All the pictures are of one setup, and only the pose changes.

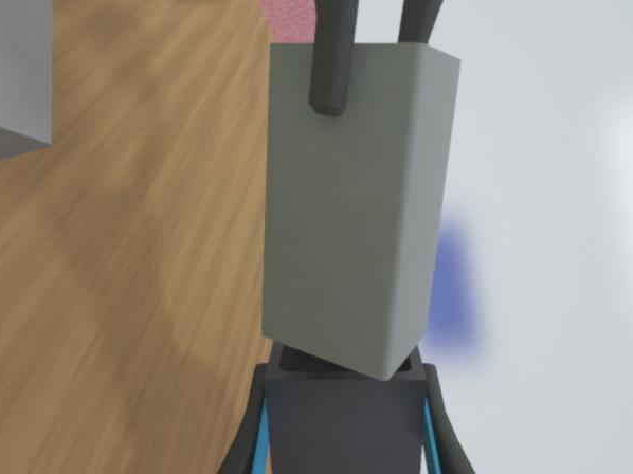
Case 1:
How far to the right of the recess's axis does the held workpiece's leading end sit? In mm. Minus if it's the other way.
0.2

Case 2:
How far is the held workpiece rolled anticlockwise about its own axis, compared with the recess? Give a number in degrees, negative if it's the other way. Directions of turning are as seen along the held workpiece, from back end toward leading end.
-29

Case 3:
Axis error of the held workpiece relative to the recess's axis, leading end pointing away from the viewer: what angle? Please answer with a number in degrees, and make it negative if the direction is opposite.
-5

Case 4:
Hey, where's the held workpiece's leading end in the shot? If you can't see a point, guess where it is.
[345, 333]

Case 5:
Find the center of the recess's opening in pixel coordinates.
[344, 339]

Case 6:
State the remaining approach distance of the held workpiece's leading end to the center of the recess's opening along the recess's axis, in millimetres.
11.7 mm

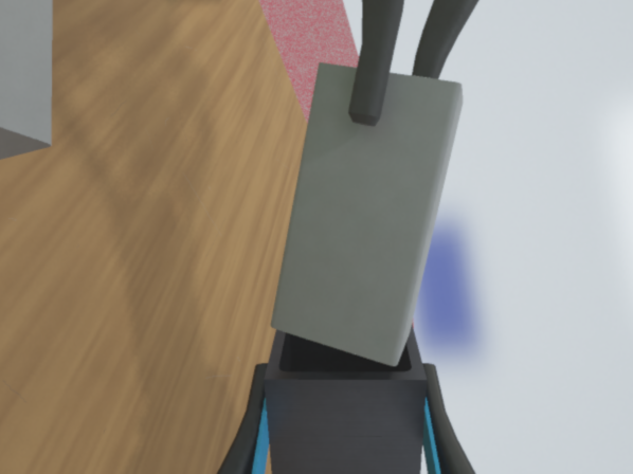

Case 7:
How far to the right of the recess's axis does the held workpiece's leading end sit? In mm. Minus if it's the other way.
-0.2

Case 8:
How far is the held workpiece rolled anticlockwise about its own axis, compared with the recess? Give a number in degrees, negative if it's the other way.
-17

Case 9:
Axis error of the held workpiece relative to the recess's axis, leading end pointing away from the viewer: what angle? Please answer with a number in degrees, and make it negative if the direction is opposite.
-11

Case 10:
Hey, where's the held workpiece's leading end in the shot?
[343, 329]

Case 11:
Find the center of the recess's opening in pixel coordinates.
[344, 339]

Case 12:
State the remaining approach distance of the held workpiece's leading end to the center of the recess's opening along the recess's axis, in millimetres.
6.0 mm

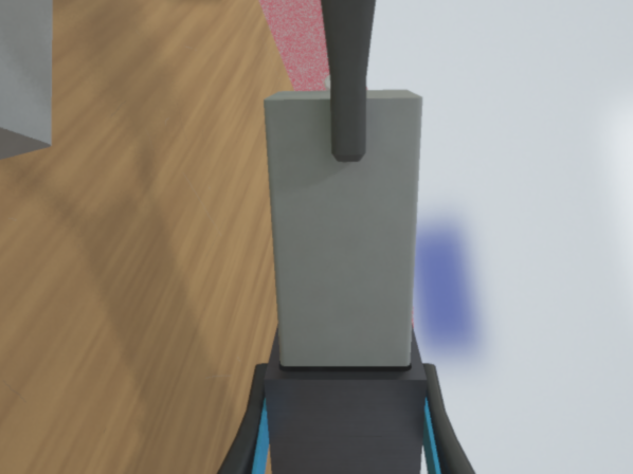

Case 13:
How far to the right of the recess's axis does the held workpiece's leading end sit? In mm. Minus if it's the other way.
0.0

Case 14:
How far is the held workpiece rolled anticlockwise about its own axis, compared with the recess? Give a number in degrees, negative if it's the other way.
0

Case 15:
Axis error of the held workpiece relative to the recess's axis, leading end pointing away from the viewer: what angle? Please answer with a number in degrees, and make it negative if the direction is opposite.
0

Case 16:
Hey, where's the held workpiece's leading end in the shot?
[344, 336]

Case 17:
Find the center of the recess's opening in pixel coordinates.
[344, 339]

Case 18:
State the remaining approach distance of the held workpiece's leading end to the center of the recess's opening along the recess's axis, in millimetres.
1.4 mm

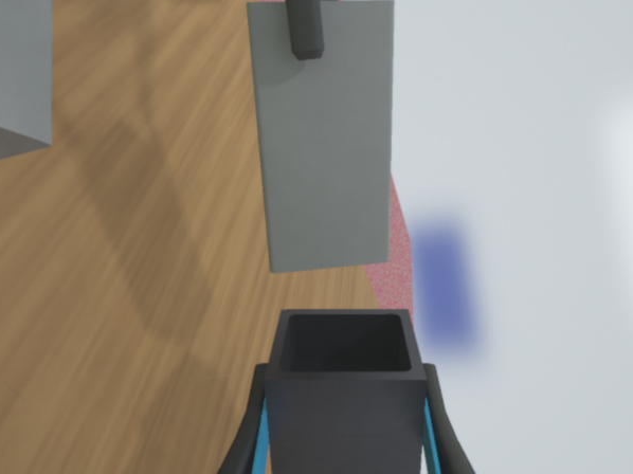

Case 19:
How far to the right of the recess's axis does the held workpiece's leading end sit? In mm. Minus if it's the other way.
-5.9

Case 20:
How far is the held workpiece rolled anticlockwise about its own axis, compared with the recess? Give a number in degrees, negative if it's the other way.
10

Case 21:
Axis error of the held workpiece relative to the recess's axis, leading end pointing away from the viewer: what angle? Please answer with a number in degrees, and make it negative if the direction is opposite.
2

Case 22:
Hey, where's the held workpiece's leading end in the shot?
[324, 247]

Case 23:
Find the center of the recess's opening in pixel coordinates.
[344, 339]

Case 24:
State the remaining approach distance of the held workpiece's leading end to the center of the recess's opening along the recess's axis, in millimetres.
23.5 mm

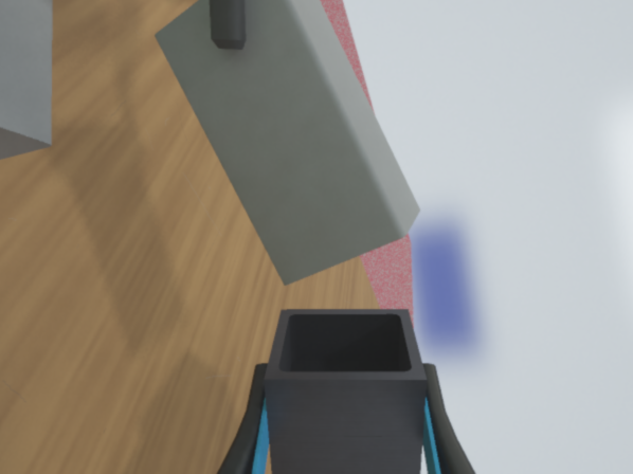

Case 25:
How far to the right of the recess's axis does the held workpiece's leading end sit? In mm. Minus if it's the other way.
3.2

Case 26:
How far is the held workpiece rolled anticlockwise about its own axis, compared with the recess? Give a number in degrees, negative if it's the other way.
-16

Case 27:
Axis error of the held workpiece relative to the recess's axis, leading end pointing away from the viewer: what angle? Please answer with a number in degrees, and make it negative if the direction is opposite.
-13

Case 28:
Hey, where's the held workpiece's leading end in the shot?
[355, 246]

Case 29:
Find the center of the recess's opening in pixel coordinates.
[344, 339]

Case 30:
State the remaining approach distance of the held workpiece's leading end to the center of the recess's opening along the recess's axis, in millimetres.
32.2 mm

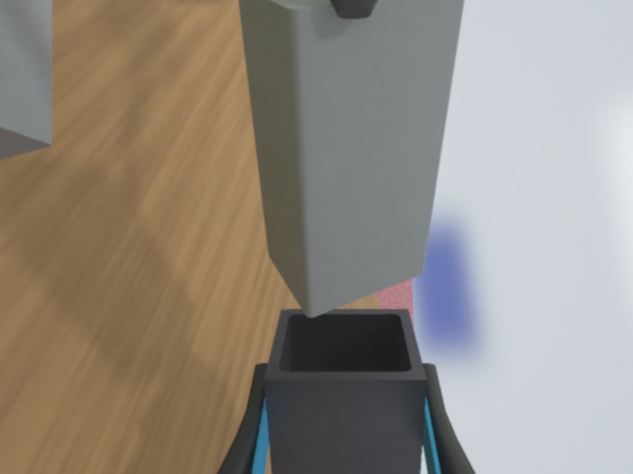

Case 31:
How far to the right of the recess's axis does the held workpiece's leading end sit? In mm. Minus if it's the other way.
0.0

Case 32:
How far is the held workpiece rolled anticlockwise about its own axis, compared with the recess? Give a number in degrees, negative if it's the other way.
29

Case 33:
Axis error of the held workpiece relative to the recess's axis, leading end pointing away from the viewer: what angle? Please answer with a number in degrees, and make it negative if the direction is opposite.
17

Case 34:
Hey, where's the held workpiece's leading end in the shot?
[344, 262]

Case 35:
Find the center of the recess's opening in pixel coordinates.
[344, 339]

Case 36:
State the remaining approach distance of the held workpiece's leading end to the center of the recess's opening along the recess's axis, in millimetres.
26.3 mm

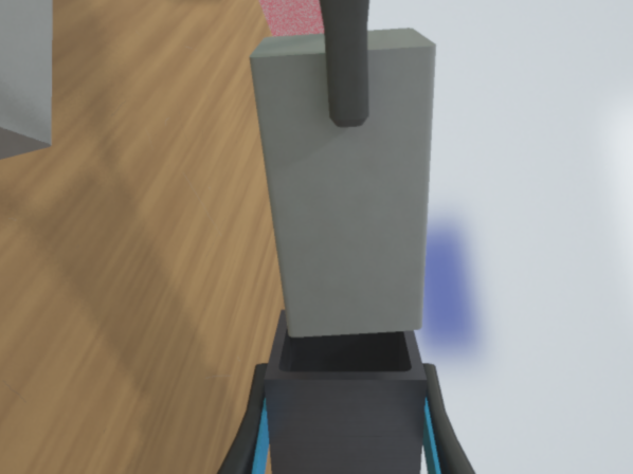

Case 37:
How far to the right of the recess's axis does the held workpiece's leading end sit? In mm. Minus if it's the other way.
2.3

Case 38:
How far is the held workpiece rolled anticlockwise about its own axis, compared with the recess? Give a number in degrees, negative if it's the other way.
2

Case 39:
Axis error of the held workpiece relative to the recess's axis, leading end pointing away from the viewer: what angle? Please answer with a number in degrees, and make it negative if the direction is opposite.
10

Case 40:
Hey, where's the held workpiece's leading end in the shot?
[352, 299]

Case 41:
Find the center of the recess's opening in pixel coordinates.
[344, 339]

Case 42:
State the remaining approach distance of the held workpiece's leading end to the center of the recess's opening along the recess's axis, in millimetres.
14.6 mm

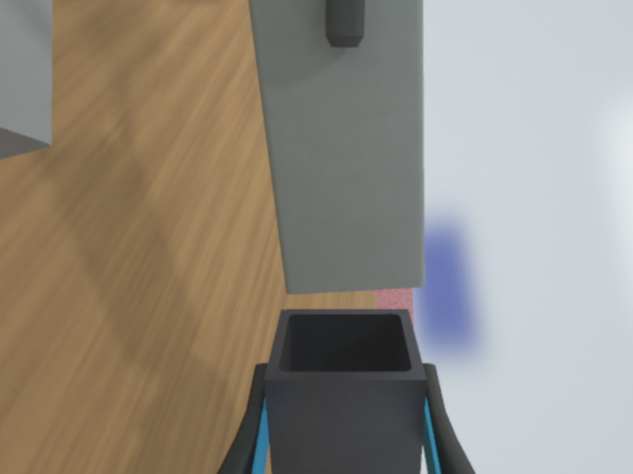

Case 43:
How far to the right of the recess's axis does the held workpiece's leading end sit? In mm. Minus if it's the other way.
2.8

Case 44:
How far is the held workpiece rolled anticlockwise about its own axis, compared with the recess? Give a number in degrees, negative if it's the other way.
0

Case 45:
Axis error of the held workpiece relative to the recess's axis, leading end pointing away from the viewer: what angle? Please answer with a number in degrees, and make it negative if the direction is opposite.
1

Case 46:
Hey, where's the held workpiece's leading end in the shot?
[353, 265]

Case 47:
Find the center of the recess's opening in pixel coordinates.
[344, 339]

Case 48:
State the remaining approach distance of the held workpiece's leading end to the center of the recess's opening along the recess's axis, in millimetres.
25.4 mm
